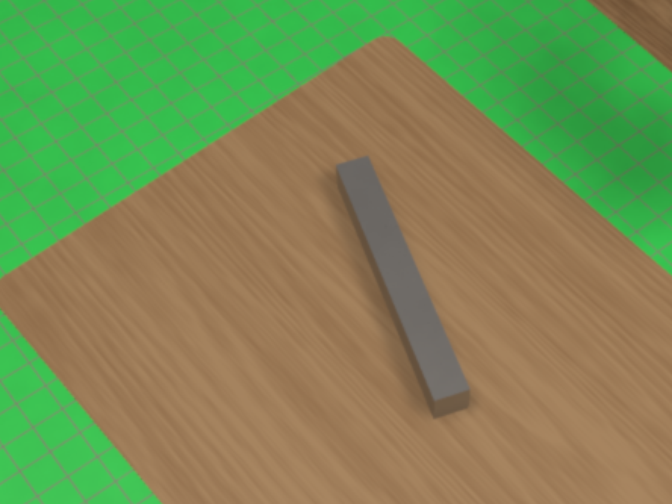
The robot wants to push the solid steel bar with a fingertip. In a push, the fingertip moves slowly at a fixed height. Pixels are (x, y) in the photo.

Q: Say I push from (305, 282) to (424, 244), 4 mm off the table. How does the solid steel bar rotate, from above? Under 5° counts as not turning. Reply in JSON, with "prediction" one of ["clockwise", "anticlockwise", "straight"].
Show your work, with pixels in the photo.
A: In the photo, it goes mostly right.
The center of mass is at (399, 281). Projected to the push's height, it's at (399, 288).
The push's line passes above the center of mass.
Pushing right, above the center of mass, turns it clockwise.
Answer: {"prediction": "clockwise"}
